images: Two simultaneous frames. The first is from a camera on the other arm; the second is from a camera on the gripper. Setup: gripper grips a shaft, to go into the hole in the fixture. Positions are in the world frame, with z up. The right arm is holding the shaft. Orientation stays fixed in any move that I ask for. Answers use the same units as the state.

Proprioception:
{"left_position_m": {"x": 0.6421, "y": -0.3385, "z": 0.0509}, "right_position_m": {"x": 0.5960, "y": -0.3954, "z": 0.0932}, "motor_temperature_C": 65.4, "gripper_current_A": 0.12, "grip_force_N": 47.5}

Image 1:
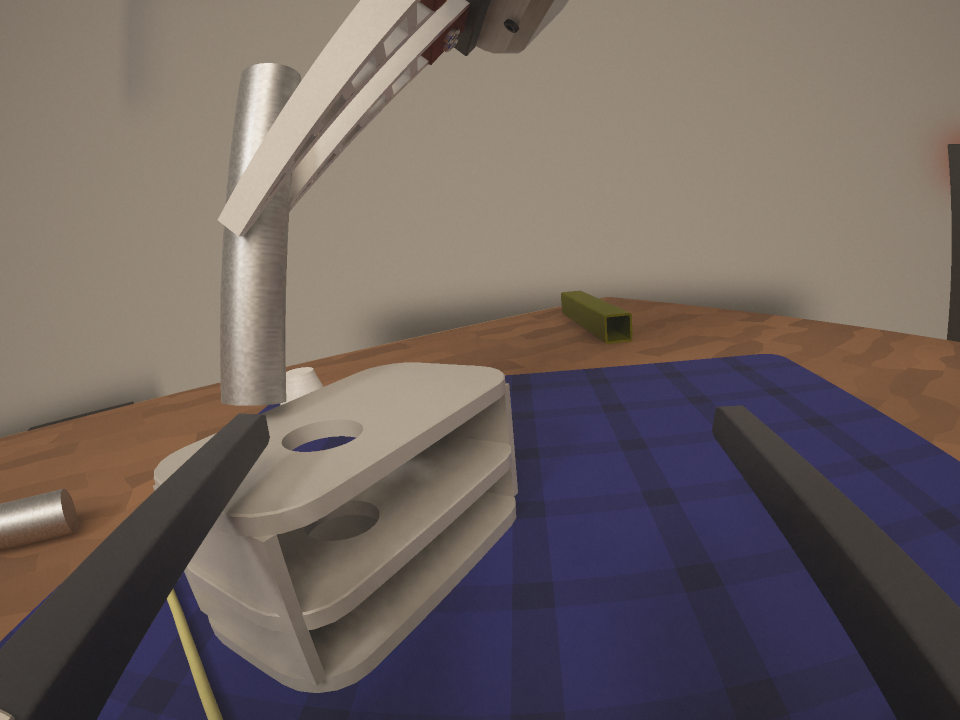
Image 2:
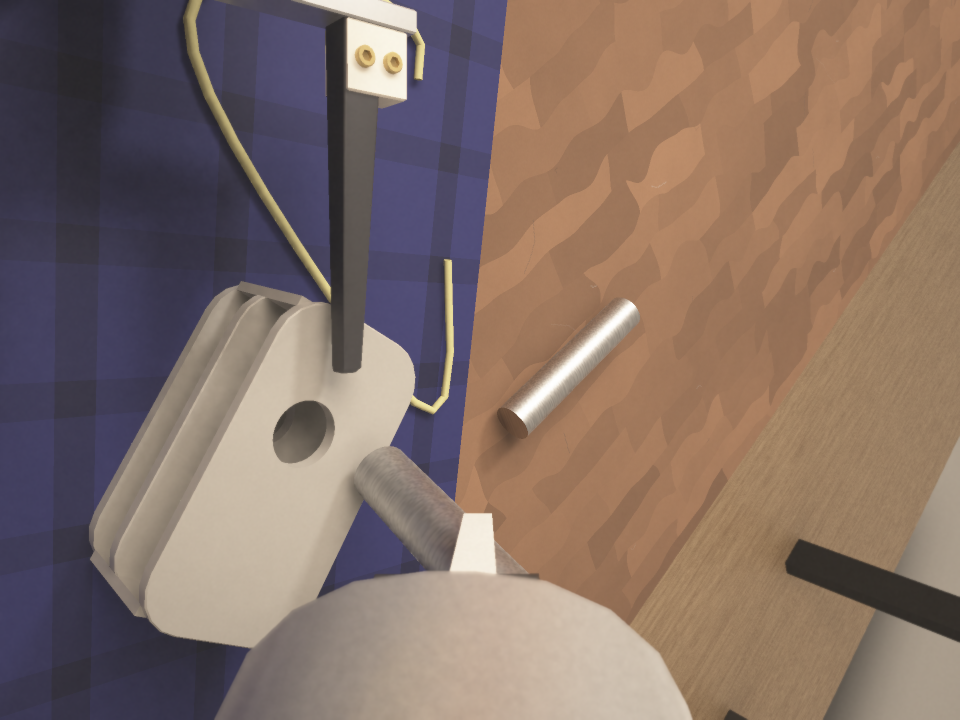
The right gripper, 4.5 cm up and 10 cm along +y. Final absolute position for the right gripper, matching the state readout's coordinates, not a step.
{"x": 0.5960, "y": -0.2954, "z": 0.1382}

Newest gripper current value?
0.12 A

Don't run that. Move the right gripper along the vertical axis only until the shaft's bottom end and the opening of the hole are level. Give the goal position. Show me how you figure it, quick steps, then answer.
Now at {"x": 0.5960, "y": -0.3954, "z": 0.0932}
Move by {"x": 0.0000, "y": 0.0000, "z": -0.0048}
x: 0.5960 + 0.0000 = 0.5960
y: -0.3954 + 0.0000 = -0.3954
z: 0.0932 - 0.0048 = 0.0884
=> {"x": 0.5960, "y": -0.3954, "z": 0.0884}
